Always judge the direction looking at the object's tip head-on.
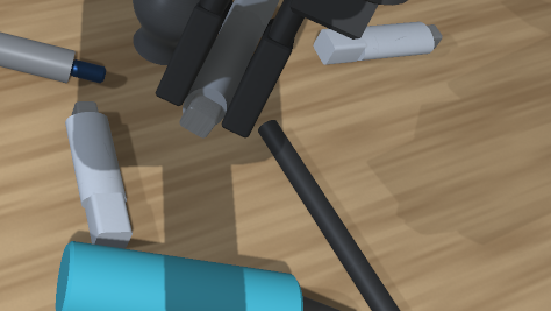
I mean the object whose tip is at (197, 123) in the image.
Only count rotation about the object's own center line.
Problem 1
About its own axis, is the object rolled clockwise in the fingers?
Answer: yes
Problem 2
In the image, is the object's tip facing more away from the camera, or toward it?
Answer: toward
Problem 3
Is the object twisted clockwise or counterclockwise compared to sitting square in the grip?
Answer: clockwise
